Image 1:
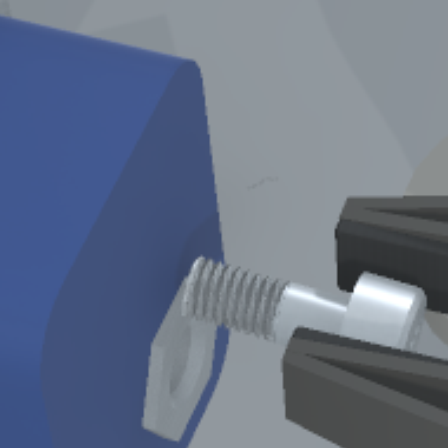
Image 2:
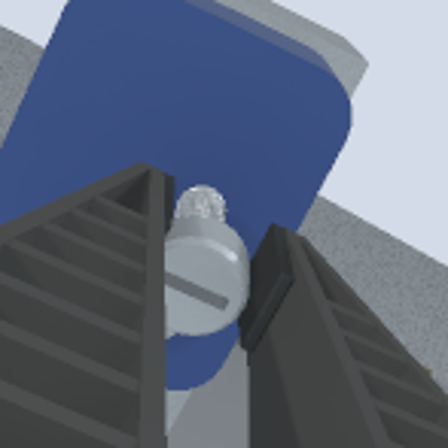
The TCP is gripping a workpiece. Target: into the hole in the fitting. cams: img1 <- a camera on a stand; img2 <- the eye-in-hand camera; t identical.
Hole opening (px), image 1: (188, 361)
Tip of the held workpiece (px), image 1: (190, 285)
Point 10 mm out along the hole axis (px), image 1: (262, 381)
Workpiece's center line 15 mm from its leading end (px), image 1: (306, 319)
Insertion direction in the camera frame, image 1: [-0.94, -0.24, 0.25]
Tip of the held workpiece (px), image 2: (201, 207)
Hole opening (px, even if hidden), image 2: (156, 279)
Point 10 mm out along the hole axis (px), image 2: (152, 301)
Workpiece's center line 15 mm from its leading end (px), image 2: (197, 248)
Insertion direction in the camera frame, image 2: [0.06, -0.31, 0.95]
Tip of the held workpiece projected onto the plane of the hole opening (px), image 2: (201, 205)
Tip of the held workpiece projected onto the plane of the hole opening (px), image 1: (180, 283)

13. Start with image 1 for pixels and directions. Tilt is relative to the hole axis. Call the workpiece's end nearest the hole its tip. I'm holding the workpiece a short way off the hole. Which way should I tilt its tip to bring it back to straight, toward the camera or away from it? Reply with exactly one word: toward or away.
away

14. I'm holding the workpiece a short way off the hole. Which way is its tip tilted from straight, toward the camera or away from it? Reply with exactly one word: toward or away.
toward

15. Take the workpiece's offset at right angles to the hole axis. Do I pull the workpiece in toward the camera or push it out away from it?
Push it out away from the camera, 11.4 mm.

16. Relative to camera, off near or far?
Near

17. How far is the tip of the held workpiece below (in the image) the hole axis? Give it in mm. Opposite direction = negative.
-9.3

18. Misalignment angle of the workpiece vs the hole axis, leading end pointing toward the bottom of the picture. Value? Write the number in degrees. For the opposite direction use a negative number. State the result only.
-2.0

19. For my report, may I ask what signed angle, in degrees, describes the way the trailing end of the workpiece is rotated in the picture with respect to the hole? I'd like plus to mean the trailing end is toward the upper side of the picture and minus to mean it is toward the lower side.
-2.0°
